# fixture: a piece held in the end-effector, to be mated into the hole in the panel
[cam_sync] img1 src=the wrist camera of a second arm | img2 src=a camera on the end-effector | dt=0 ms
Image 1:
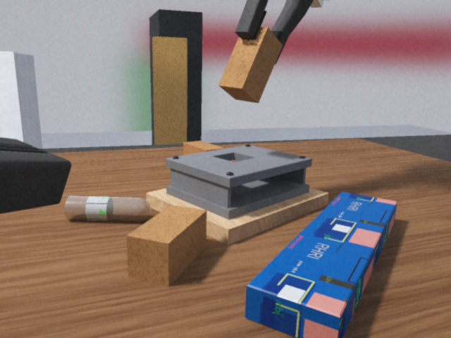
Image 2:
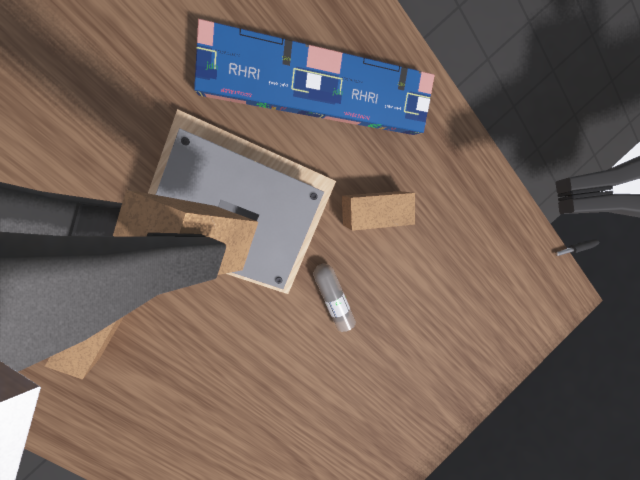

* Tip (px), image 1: (238, 94)
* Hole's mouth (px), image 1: (234, 156)
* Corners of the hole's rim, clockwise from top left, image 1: (211, 156), (234, 152), (256, 157), (234, 162)
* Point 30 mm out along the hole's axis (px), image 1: (235, 119)
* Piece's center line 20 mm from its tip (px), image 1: (248, 70)
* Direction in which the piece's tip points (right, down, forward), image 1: [-0.38, 0.92, -0.09]
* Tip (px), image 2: (228, 237)
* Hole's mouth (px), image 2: (233, 225)
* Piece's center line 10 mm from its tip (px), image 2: (216, 237)
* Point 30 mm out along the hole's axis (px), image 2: (229, 234)
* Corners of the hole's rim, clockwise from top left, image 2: (220, 199), (259, 214), (245, 250), (206, 236)
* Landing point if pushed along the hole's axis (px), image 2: (234, 221)
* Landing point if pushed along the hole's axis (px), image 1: (236, 157)

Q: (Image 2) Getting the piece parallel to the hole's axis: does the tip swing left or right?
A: Left

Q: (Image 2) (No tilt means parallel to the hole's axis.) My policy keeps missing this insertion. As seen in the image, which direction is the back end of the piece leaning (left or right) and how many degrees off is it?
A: Left, 26 degrees

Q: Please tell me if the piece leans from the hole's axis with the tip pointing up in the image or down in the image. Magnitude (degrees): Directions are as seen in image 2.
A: 12 deg down

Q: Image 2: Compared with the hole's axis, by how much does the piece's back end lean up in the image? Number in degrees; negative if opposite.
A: 12

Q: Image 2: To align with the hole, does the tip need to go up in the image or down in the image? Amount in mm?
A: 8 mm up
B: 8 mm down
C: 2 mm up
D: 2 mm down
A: D

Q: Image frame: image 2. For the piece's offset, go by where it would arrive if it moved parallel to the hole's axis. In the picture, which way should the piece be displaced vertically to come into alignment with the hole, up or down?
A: Down

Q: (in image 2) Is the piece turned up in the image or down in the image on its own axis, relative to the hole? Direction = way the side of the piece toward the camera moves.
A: Up

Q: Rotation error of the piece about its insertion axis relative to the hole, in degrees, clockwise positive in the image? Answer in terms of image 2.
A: -4

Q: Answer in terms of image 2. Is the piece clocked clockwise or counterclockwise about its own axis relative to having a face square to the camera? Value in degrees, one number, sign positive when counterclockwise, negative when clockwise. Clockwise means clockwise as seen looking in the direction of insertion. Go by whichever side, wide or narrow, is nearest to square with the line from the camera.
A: -19

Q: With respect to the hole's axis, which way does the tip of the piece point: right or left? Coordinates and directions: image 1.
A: Left

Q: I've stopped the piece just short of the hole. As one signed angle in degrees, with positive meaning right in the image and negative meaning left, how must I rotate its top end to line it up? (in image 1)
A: -20°

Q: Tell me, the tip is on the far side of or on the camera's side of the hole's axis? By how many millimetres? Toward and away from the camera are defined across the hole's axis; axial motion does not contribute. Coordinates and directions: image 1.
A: 2 mm to the camera's side

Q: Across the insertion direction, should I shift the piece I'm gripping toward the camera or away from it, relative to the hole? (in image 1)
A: I should shift it away from the camera.
